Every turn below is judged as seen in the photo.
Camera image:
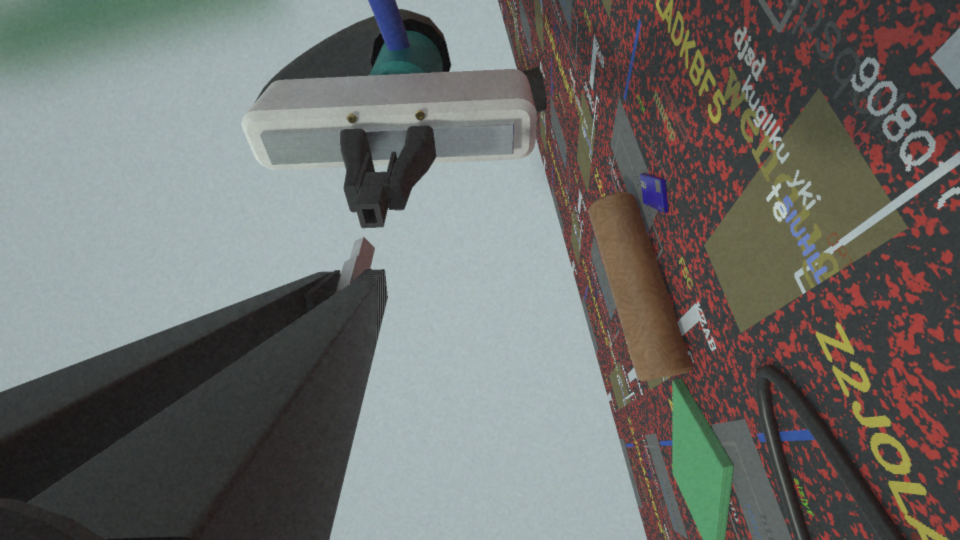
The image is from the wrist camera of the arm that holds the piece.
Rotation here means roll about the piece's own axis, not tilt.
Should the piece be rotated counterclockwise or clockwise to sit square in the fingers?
clockwise
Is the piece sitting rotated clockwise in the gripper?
no
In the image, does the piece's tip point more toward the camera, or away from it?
away
